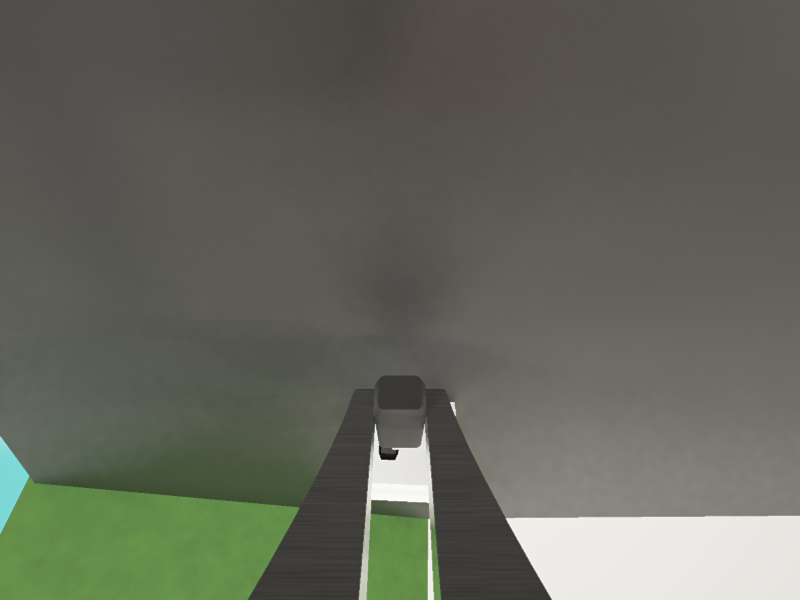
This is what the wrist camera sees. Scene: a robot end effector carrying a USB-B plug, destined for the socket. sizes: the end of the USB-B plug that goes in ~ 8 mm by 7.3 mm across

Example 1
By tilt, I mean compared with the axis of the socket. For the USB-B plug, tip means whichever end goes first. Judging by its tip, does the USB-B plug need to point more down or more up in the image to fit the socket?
up

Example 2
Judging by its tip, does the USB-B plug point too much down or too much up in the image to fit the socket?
down

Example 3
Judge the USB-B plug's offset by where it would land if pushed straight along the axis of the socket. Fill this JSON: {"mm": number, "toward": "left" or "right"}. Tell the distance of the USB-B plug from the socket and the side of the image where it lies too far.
{"mm": 5.0, "toward": "right"}
